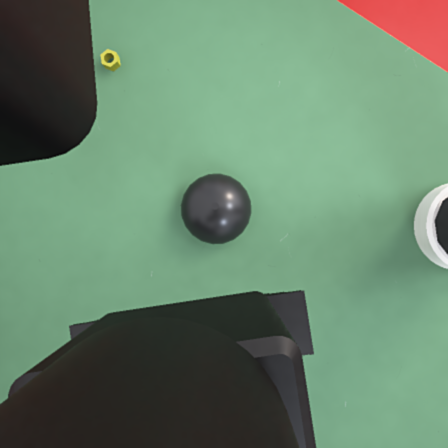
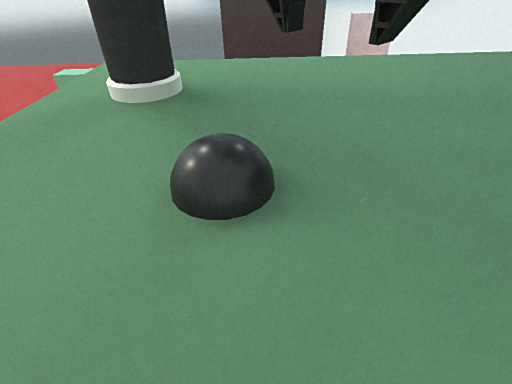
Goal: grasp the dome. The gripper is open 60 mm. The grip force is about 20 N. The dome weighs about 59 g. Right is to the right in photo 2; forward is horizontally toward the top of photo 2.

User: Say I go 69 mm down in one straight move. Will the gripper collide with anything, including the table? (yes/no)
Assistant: no
